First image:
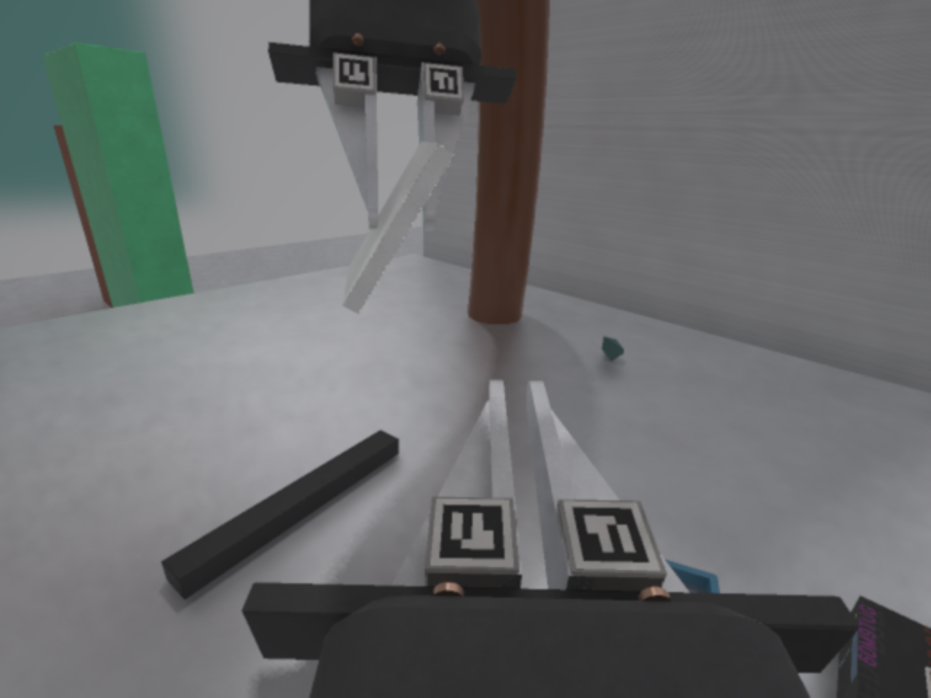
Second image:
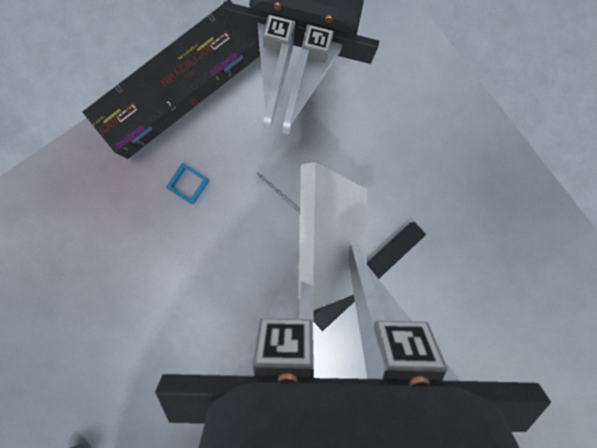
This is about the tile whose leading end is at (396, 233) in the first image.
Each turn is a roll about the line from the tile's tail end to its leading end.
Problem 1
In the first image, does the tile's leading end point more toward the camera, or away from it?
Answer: toward
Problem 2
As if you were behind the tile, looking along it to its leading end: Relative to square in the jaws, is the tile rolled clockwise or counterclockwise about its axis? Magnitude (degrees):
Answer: 30° counterclockwise
